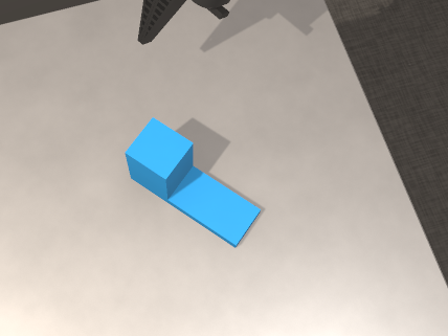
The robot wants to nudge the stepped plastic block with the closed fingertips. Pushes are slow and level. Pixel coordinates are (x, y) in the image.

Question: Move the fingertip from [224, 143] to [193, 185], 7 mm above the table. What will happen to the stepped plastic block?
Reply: It slides, and turns clockwise by about 20° (seen from above).
